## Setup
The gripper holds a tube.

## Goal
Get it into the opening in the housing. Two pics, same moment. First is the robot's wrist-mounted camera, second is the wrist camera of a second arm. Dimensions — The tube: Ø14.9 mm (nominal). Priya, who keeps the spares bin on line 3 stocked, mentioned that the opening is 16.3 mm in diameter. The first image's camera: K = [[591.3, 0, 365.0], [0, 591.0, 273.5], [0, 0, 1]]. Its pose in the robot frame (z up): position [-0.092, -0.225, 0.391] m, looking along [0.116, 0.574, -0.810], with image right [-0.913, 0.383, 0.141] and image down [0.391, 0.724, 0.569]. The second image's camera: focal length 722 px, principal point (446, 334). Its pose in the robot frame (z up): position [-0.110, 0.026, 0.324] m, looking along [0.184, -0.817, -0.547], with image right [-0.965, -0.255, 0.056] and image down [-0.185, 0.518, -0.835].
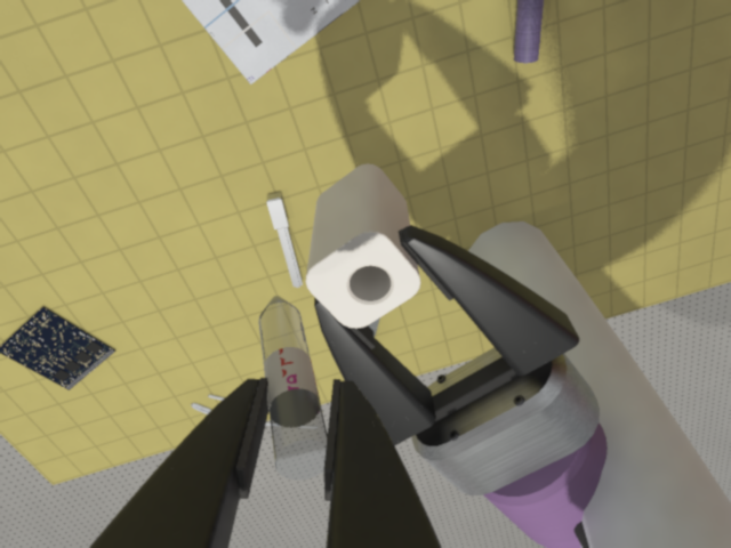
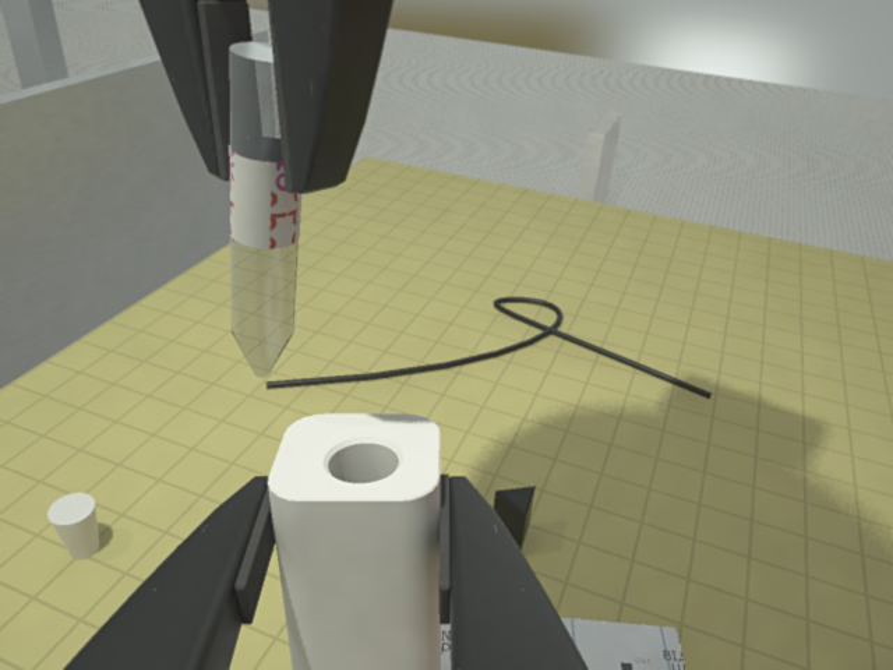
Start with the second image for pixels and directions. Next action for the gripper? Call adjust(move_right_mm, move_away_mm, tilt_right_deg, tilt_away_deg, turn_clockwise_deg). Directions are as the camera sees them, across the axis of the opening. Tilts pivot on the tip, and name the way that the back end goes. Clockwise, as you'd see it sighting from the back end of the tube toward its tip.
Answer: adjust(21.8, -27.1, -7, 9, 0)
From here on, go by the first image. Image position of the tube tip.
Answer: (276, 299)
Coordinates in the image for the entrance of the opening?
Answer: (370, 285)
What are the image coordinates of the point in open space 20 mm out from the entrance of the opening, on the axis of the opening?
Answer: (371, 314)
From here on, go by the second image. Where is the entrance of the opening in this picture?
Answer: (363, 459)
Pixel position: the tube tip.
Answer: (261, 373)
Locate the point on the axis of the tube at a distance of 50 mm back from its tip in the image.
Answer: (266, 184)
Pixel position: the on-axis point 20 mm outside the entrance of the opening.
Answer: (358, 382)
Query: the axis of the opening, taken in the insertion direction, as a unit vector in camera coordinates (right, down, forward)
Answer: [0.00, 0.90, 0.43]
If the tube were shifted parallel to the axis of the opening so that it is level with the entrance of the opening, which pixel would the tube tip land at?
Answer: (266, 409)
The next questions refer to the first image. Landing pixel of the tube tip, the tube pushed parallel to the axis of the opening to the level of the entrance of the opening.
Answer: (279, 284)
